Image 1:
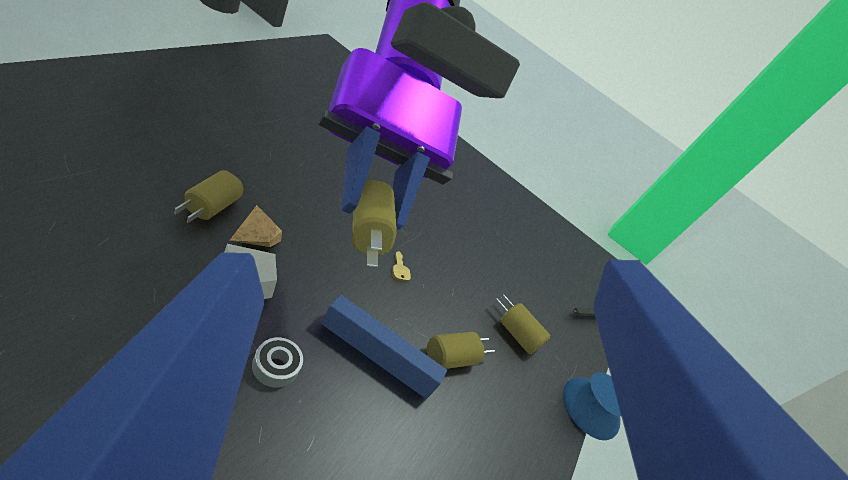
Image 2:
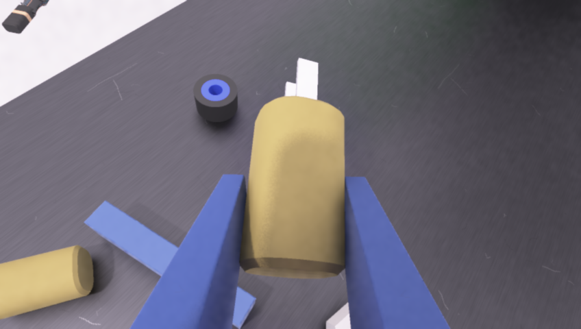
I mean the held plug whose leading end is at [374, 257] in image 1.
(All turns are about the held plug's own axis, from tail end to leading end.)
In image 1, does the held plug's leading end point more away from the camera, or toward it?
Toward
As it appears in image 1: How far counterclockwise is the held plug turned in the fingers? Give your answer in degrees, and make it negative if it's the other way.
18
